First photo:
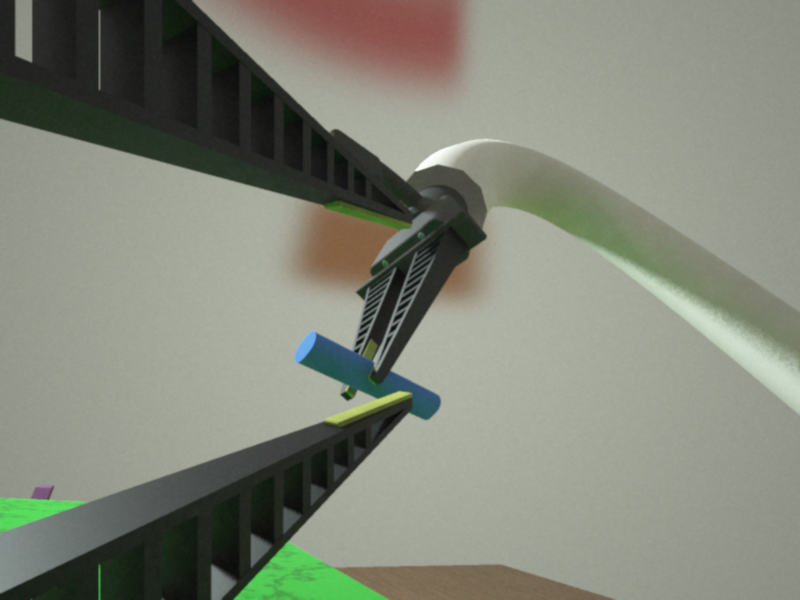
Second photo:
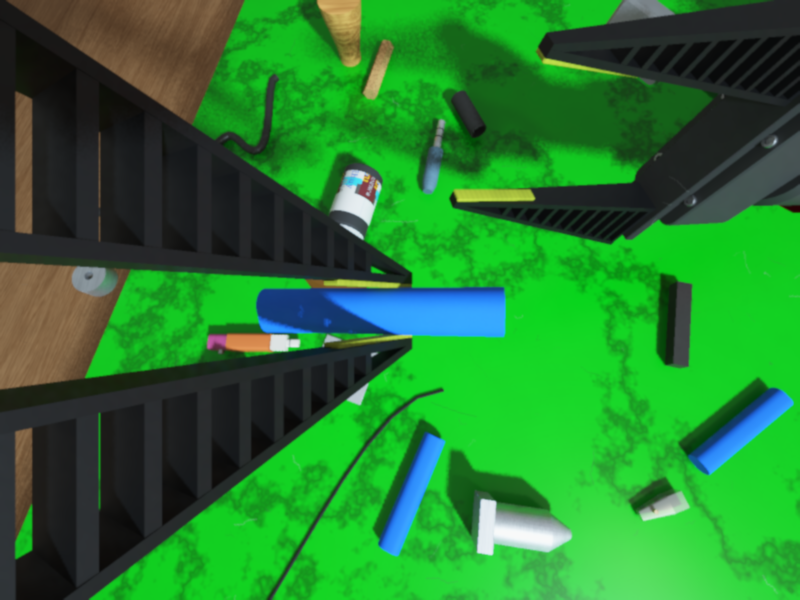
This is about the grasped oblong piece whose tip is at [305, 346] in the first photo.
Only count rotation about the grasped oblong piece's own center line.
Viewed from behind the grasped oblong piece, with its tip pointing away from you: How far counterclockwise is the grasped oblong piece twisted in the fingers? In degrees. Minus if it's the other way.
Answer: -26
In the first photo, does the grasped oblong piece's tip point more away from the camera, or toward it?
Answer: toward
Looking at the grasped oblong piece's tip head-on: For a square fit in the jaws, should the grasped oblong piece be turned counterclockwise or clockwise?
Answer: clockwise
